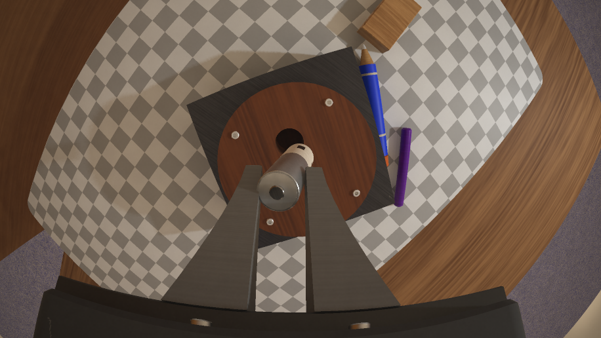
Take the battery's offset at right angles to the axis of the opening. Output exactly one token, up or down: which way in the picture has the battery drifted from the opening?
down

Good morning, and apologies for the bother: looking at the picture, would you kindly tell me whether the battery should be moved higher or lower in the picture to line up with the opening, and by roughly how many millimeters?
Higher, by 3.3 mm

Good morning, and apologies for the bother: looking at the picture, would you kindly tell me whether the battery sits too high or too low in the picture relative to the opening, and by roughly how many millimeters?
Too low, by 3.3 mm

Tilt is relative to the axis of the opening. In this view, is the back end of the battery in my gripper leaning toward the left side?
Yes

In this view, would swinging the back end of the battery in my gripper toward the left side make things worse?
Yes

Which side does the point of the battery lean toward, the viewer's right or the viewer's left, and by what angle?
The viewer's right, 11°

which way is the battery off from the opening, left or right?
right

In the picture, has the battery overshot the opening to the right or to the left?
It has overshot to the right.
